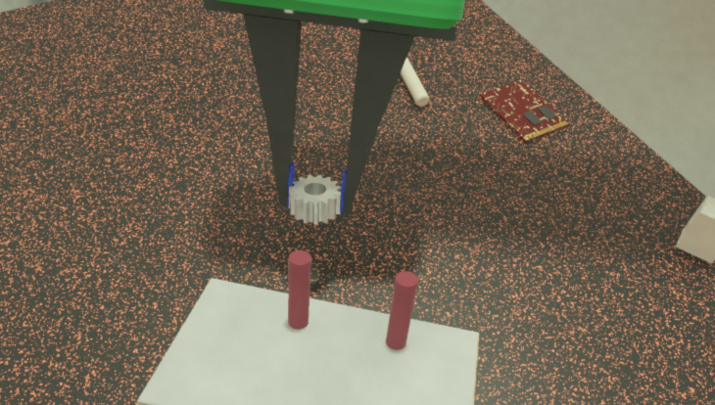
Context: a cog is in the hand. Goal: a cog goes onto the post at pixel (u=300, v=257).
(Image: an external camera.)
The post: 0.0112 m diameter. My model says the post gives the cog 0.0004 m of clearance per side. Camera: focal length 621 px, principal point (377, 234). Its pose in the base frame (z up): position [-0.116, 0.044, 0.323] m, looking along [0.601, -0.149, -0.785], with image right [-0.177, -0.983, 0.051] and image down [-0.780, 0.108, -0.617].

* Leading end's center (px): (315, 209)
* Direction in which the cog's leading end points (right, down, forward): [-0.05, 0.79, 0.61]
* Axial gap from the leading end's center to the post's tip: 2 mm
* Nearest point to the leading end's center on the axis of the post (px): (300, 254)
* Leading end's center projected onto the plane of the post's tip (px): (315, 212)
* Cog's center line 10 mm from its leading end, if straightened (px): (316, 194)
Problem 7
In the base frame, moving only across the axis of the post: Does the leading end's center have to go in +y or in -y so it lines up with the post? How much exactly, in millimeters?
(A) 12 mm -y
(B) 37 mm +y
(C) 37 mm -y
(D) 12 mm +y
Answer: D
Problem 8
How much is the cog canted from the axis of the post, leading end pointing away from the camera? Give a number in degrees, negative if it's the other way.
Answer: 0
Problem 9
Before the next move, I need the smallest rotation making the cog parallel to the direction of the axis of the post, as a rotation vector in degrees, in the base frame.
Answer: [2, -1, -1]
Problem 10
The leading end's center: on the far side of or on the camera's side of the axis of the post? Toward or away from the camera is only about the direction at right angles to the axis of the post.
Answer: Far side
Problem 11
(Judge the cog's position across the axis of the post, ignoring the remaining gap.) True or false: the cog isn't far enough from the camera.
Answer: False
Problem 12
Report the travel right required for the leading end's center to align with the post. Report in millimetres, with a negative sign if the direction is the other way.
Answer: -7
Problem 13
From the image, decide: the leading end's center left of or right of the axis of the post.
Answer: Right
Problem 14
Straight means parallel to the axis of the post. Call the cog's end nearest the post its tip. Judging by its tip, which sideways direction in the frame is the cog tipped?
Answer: Right
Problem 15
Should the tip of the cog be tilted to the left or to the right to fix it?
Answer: The tip should be tilted to the left.
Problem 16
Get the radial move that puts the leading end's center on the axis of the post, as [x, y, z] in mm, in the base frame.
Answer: [-36.1, 11.6, 9.3]
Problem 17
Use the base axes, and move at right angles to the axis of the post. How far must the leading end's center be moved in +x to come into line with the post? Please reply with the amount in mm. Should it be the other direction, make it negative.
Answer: -36
